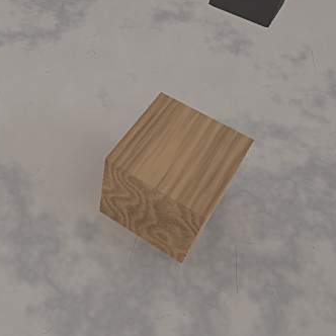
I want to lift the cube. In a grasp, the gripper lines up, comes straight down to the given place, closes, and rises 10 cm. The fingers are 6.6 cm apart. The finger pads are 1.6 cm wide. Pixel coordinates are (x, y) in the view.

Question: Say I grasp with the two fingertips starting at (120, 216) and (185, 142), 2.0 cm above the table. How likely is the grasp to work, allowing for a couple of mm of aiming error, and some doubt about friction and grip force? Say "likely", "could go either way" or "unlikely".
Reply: likely
